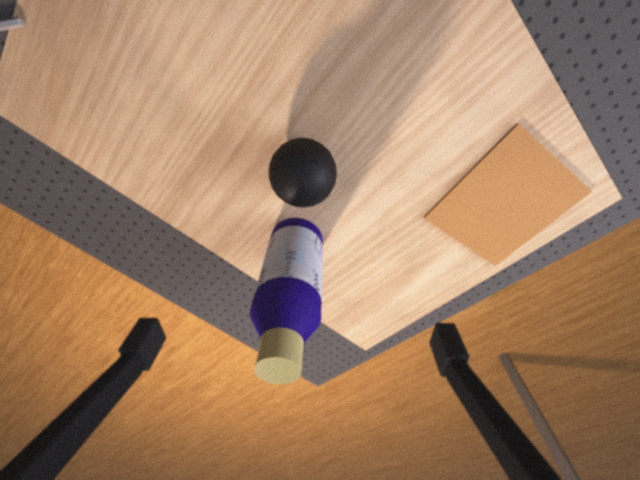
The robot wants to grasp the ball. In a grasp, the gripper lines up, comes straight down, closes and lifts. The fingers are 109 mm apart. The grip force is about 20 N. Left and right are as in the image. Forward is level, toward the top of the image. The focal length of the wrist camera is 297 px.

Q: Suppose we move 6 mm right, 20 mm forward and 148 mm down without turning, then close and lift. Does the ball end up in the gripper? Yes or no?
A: Yes

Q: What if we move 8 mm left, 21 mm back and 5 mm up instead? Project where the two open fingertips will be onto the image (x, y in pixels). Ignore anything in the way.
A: (153, 368) and (404, 373)

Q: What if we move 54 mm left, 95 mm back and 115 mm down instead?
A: (192, 295) and (311, 297)

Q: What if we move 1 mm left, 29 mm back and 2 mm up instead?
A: (178, 373) and (417, 377)

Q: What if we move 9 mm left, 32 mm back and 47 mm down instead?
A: (200, 300) and (382, 303)
